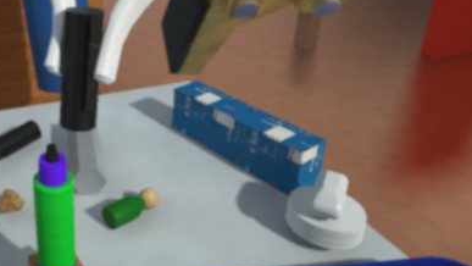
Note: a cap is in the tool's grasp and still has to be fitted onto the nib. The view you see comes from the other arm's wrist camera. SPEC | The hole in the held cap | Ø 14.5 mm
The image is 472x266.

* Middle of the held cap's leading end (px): (77, 124)
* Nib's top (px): (51, 145)
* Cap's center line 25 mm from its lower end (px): (80, 70)
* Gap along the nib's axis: 13 mm
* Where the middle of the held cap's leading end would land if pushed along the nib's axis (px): (78, 149)
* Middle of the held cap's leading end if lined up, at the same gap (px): (50, 120)
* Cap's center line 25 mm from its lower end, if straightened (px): (76, 73)
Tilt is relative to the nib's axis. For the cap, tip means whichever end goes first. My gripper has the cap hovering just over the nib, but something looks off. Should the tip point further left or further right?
Further right.
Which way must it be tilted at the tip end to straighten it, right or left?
right
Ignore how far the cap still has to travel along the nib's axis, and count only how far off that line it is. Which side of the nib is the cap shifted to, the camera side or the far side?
The camera side, 4 mm.
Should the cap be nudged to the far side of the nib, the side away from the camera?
Yes
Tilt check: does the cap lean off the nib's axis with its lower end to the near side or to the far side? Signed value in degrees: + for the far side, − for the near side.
-7
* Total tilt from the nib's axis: 8°
